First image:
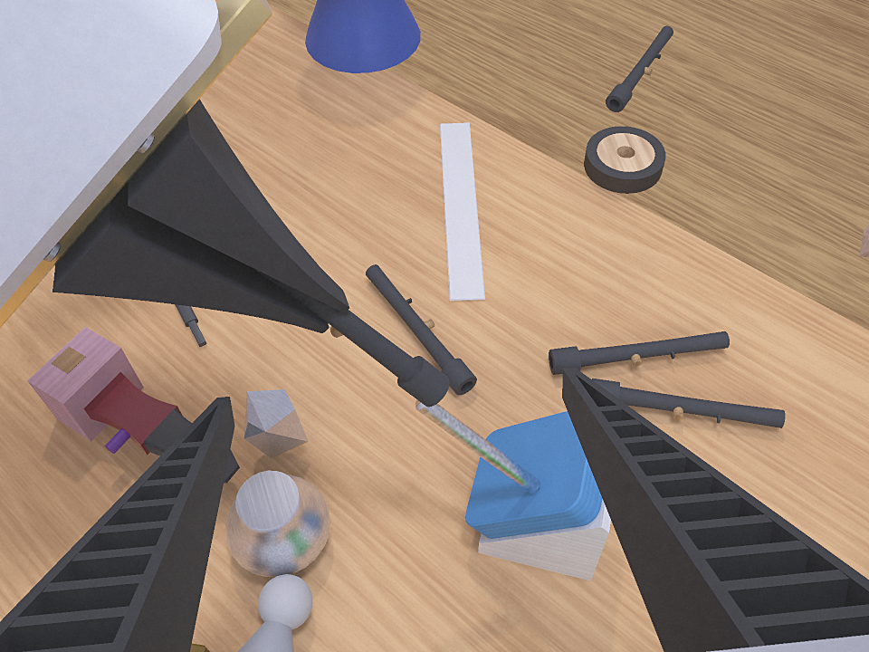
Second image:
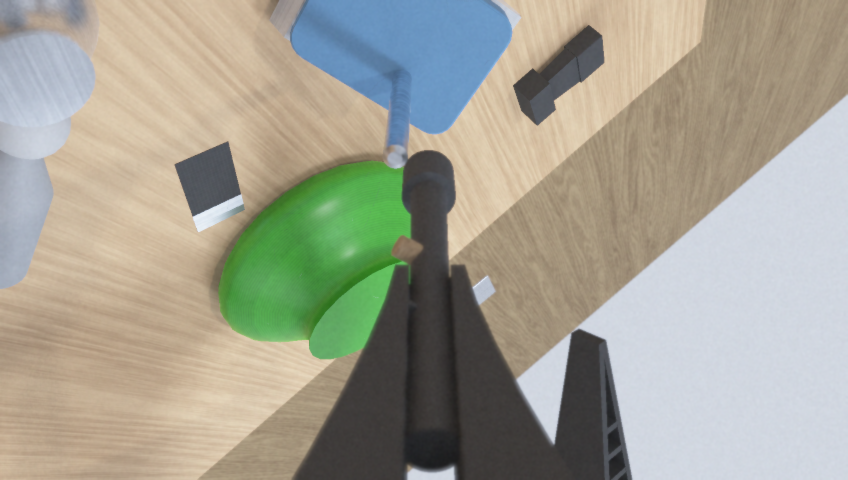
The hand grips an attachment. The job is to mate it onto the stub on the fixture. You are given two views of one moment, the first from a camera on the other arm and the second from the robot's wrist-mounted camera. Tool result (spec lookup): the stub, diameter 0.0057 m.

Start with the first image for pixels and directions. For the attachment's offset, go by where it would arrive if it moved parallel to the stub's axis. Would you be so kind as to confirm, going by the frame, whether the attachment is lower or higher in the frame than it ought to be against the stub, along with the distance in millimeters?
Higher, 5.6 mm
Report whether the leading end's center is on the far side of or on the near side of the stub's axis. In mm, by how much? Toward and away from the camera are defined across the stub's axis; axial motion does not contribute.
5.9 mm to the near side
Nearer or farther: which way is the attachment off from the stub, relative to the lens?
Nearer
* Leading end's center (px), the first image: (436, 391)
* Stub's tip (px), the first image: (419, 400)
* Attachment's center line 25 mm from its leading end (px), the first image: (379, 348)
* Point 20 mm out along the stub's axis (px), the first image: (374, 367)
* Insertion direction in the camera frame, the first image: [0.69, 0.56, 0.46]
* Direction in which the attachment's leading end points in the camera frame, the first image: [0.69, 0.56, 0.46]
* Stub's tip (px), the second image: (395, 158)
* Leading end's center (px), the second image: (428, 172)
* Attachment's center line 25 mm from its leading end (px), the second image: (429, 228)
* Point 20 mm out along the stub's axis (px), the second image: (391, 200)
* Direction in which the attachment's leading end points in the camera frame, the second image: [0.00, -0.51, 0.86]
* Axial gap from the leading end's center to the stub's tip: 0.1 mm
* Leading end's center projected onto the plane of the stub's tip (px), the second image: (428, 172)
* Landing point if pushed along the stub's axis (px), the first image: (437, 391)
